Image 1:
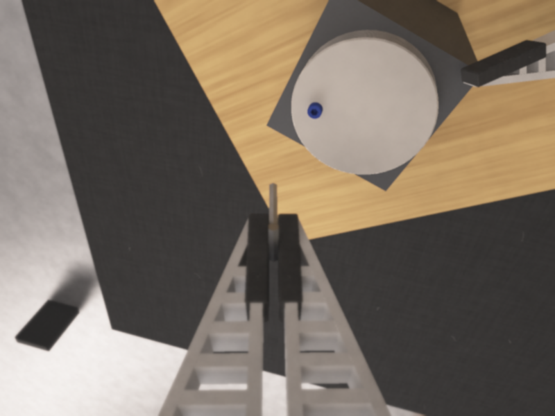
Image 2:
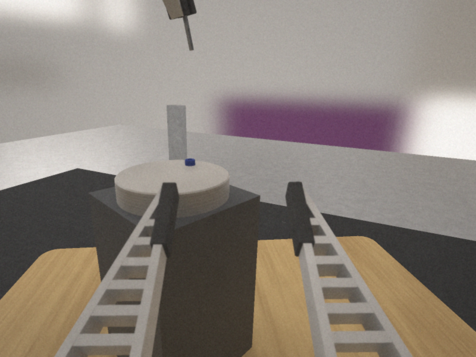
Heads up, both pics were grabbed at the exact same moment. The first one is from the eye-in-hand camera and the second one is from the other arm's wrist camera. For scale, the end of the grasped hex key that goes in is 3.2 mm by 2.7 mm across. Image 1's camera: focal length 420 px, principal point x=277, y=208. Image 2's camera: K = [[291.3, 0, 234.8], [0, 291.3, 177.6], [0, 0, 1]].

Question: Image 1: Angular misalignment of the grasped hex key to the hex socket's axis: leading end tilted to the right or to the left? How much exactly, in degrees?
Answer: 15° left
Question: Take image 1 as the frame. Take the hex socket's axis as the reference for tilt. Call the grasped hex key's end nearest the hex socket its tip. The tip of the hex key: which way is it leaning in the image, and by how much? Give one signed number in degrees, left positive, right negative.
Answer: 15°
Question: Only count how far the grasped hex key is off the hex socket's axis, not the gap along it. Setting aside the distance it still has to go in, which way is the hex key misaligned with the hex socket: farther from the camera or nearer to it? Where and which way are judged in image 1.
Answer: Nearer
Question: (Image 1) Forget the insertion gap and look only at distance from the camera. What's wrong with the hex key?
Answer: Too close to the camera.
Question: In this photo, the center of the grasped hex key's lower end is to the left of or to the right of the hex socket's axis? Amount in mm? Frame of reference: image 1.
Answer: 3 mm left
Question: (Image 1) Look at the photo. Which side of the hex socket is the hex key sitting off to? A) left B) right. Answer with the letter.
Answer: A
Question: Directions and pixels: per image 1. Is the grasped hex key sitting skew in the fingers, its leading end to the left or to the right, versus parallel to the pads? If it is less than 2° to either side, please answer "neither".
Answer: neither
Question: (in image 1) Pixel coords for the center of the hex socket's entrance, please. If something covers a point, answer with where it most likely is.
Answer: x=314, y=112
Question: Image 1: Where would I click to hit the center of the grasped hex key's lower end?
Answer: x=273, y=186
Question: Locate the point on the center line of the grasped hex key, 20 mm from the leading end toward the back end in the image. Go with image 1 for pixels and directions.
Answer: x=273, y=225
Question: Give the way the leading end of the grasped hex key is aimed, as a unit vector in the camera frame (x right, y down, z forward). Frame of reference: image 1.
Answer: [-0.01, -0.66, 0.75]
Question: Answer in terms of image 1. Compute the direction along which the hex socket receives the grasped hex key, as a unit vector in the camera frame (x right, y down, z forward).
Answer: [0.24, -0.58, 0.78]
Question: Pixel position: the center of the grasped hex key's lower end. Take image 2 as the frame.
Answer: x=191, y=50
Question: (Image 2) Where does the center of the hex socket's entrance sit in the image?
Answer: x=190, y=159
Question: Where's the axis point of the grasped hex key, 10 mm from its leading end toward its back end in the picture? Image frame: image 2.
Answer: x=188, y=32
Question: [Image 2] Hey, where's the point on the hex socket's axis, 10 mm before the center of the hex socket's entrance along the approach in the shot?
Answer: x=189, y=145
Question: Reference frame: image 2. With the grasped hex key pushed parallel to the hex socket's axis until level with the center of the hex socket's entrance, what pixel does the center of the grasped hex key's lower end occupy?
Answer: x=193, y=158
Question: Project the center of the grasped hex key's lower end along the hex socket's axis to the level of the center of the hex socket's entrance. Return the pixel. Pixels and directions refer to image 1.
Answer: x=309, y=108
